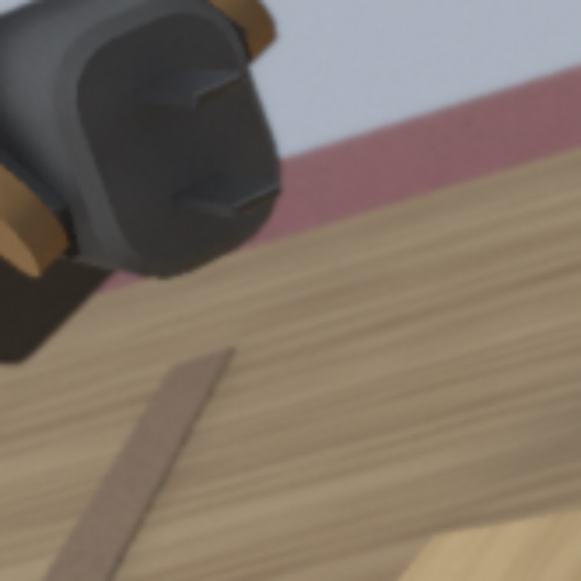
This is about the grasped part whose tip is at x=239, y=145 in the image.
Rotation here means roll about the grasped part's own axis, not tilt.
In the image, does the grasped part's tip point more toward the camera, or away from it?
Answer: Toward
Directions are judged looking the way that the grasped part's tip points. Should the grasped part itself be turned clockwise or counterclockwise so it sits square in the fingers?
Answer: Clockwise
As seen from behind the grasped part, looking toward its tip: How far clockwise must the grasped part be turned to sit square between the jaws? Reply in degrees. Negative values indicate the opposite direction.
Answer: 19
